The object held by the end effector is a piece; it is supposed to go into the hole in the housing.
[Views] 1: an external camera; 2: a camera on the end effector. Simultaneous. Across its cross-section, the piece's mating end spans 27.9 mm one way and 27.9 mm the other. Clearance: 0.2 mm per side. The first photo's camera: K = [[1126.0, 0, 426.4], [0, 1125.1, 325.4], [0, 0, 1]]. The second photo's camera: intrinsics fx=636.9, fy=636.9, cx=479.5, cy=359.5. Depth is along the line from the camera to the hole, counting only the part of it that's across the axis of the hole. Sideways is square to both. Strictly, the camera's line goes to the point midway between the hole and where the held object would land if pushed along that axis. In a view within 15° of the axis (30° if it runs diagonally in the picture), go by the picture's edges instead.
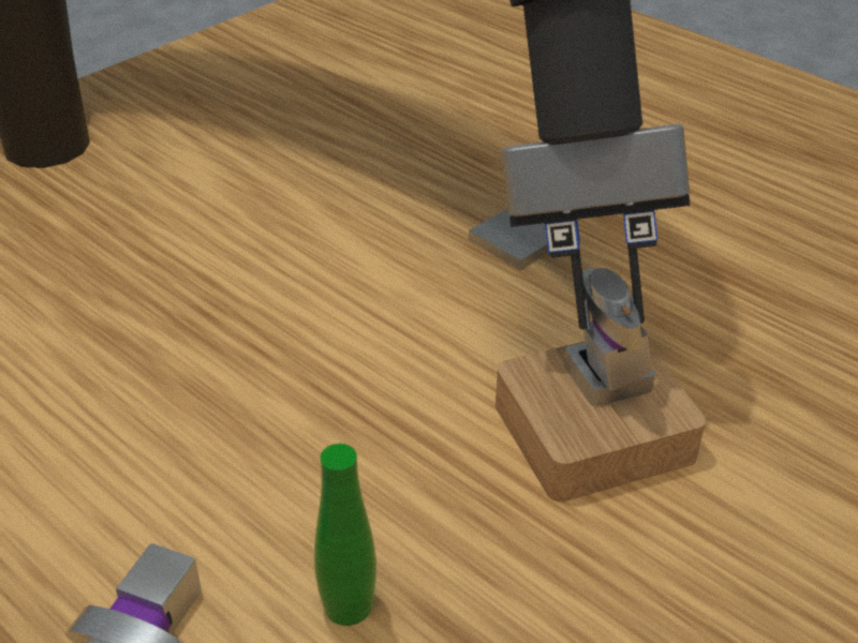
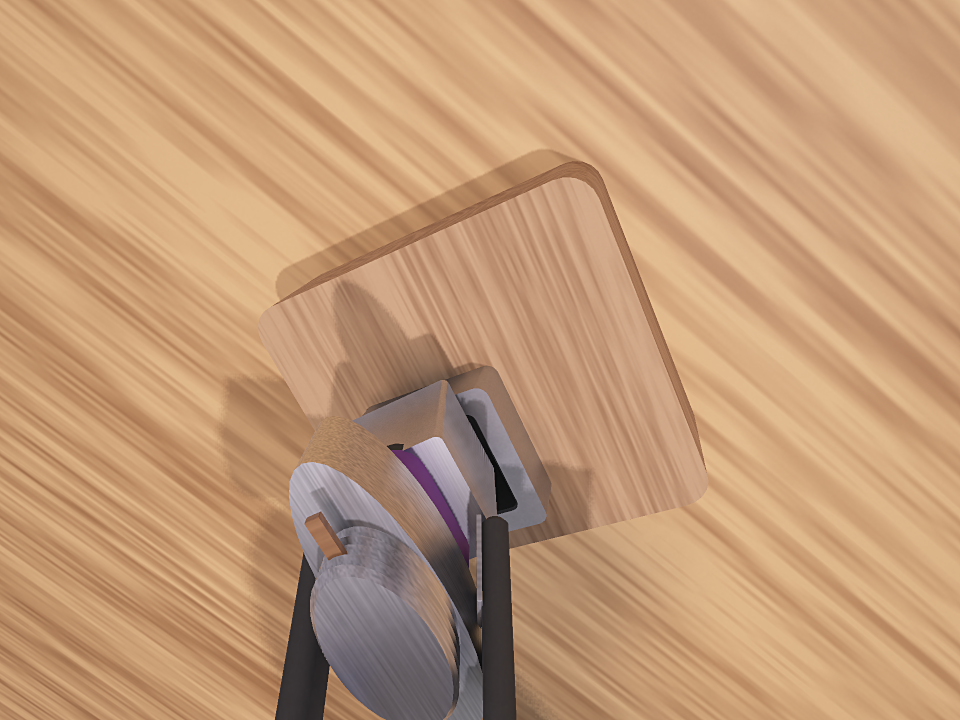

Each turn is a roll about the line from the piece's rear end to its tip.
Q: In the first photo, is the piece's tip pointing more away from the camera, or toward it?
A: away

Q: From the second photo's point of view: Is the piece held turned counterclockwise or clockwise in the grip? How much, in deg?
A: counterclockwise, 26 degrees
